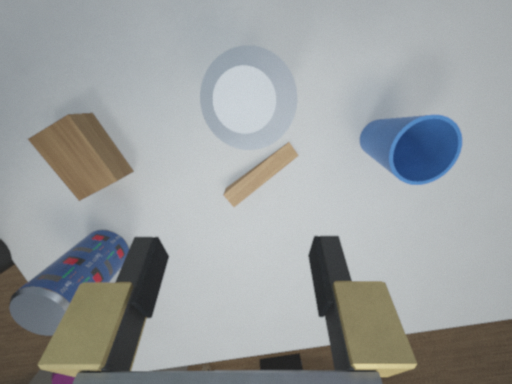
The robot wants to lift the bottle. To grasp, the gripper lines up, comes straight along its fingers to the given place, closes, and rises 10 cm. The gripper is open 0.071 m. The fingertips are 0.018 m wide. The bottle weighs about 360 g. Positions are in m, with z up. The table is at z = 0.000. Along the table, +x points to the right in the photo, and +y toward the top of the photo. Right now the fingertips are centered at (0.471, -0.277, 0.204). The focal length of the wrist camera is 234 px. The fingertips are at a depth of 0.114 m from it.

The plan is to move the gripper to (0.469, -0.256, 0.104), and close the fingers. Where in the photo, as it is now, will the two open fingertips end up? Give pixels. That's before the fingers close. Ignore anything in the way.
(202, 158) and (285, 157)

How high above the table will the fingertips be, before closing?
0.104 m

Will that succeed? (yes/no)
no
